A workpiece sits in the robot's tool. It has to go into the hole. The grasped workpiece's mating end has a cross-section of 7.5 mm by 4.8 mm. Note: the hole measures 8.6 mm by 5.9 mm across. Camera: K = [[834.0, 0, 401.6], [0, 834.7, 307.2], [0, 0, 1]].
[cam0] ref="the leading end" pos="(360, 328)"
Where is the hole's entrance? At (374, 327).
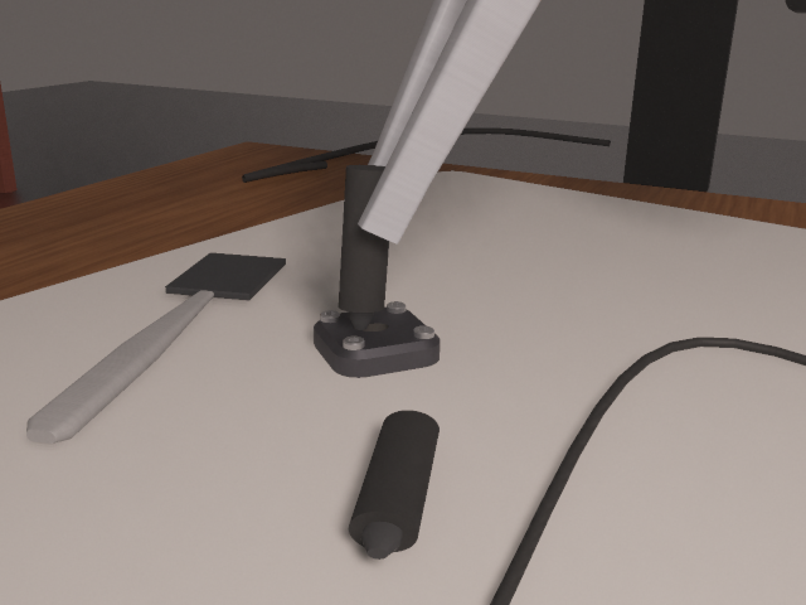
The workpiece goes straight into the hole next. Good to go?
Not yet. Tilt the workpiece's tail end 3° left and 3° to the near side, pivoting on its leading end. Turn it 9° counterclockwise, as seen from its tail end. Shift the workpiece 0.004 m right and 0.001 m to the far side. Then guide it straight in.
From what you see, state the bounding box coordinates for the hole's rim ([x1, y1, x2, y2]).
[360, 323, 388, 331]
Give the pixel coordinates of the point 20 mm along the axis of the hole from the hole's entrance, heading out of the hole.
(375, 262)
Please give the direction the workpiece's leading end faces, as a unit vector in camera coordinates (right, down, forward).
[-0.08, 0.94, 0.32]
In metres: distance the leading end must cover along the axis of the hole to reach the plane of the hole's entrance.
0.000 m
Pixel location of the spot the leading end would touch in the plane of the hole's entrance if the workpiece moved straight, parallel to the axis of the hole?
(360, 329)
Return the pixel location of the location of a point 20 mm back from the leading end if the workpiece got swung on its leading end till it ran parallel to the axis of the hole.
(360, 263)
